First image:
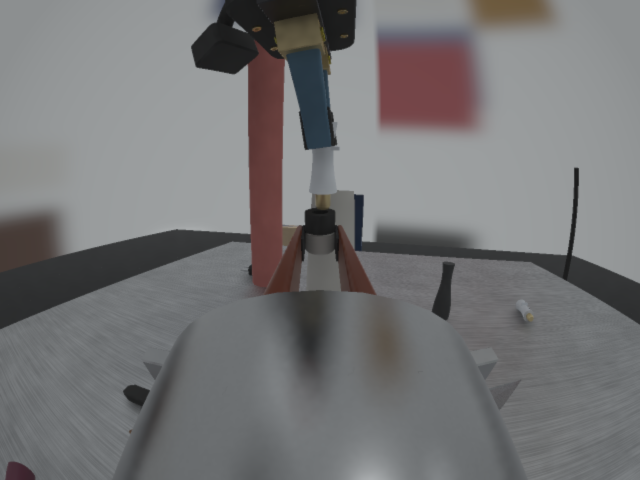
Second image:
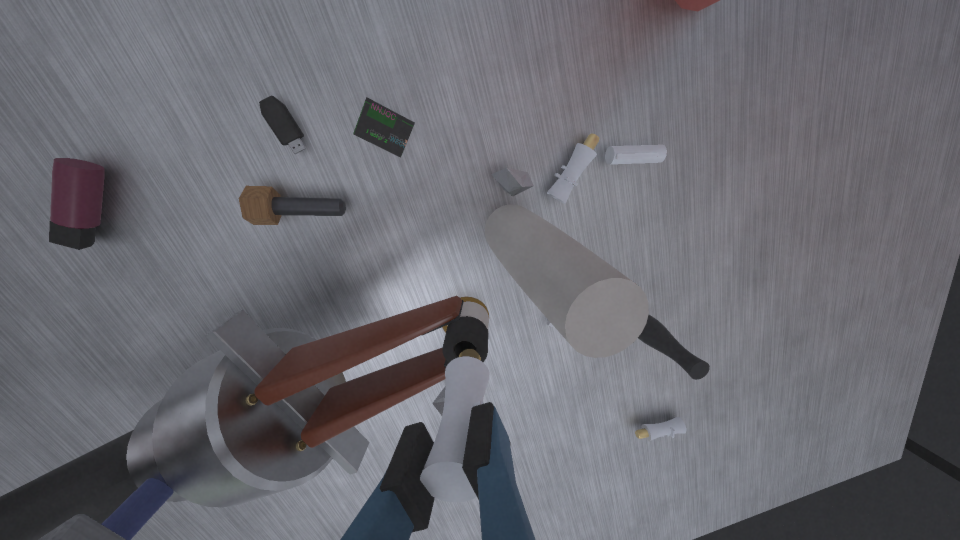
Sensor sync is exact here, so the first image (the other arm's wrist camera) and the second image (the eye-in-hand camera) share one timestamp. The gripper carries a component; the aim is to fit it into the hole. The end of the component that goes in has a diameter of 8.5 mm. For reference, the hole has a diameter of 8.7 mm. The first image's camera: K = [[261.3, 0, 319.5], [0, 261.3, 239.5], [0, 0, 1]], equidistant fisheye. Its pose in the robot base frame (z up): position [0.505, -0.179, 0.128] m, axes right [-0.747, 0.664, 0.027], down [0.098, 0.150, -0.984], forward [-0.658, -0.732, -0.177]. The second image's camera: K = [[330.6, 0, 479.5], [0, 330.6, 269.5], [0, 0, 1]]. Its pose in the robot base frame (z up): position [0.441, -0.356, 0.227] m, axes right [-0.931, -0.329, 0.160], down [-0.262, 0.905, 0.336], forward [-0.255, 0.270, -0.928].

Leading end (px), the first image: (323, 208)
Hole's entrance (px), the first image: (319, 211)
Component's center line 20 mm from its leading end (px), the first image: (322, 174)
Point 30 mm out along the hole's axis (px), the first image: (319, 159)
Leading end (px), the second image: (470, 355)
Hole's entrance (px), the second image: (465, 351)
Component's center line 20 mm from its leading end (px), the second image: (464, 395)
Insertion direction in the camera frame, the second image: [0.04, -0.41, 0.91]
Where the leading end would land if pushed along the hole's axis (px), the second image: (470, 353)
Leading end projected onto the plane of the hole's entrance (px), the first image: (323, 211)
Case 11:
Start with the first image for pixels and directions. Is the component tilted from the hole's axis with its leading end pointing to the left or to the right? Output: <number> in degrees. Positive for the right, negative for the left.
0
